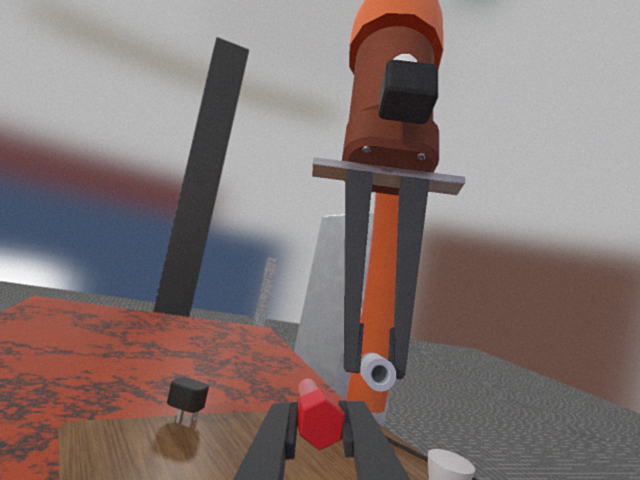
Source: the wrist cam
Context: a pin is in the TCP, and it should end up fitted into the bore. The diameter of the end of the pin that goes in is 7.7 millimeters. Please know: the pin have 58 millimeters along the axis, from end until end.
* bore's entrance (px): (380, 374)
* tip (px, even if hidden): (307, 387)
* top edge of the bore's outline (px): (380, 365)
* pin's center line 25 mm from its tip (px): (312, 400)
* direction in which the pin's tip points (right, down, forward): [-0.11, 0.18, 0.98]
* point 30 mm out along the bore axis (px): (392, 385)
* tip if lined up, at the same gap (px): (388, 381)
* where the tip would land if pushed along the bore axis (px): (308, 380)
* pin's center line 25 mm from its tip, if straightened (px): (305, 399)
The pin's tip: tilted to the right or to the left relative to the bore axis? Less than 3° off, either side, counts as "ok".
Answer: left
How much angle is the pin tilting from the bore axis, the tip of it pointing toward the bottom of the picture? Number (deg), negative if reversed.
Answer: 0
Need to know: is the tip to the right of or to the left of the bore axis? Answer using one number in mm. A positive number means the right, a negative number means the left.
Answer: -34.9
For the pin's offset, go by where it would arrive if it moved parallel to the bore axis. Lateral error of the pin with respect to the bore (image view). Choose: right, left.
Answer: Left
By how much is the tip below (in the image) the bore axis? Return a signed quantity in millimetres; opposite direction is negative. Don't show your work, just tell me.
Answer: 2.4
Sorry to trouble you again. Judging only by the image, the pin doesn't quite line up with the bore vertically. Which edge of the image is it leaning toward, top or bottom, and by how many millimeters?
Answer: Bottom, 2.4 mm
